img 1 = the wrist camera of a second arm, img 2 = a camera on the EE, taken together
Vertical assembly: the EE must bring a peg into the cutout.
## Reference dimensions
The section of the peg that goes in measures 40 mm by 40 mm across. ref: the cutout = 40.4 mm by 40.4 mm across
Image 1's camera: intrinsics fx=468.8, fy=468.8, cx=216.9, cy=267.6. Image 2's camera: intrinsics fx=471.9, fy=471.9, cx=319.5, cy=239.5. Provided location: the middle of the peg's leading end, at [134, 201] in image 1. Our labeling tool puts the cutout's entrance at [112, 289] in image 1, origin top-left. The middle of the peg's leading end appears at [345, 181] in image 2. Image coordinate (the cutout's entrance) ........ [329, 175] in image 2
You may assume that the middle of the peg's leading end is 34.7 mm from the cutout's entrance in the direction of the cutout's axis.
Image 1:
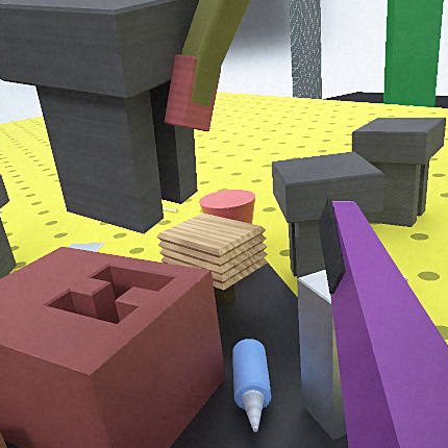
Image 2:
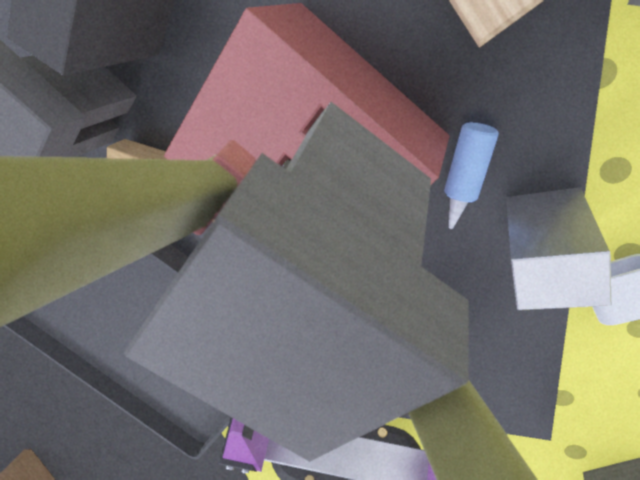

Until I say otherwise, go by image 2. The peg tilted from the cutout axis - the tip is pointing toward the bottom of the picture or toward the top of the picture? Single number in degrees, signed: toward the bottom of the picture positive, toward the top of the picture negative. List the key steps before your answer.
Tip at [345, 181]
50 mm back along its center line: [307, 282]
If it were straight, that would be at [294, 252]
The difference has a component of 30.4 px toward the bottom of the picture
At about 3.37 px/mm, that's 30.4 / 3.37 = 9.0 mm
Its rear end leans asin(9.0 / 50) = 10° that way, so its tip points toward the top of the picture
So: -10

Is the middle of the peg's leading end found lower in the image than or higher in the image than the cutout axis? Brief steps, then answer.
Tip at [345, 181], cutout at [329, 175]
Gap along the axis ≈ 34.7 mm
Pushed straight in, it lands at [367, 151]
Its miss has a component of 27.7 px toward the top of the picture
Scale that way ≈ 2.34 px/mm
Offset = 27.7 / 2.34 = 11.8 mm
So: higher

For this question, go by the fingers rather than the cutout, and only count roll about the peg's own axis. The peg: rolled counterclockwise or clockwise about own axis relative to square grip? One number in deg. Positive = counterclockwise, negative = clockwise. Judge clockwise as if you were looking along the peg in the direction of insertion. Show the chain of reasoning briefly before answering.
Across its tip, its midline runs from [297, 146] to [391, 215]
Square in the fingers, that would run from [300, 142] to [387, 218]
So it's rolled about 6° counterclockwise
So: 6
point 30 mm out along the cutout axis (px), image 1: [96, 226]
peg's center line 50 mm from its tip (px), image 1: [115, 80]
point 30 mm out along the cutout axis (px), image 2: [306, 203]
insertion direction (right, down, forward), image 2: [0.30, -0.45, 0.84]
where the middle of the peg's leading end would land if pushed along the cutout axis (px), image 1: [148, 272]

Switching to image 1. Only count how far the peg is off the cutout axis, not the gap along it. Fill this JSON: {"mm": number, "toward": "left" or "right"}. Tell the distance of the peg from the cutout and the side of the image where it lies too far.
{"mm": 17.3, "toward": "right"}

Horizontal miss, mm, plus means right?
17.3 mm
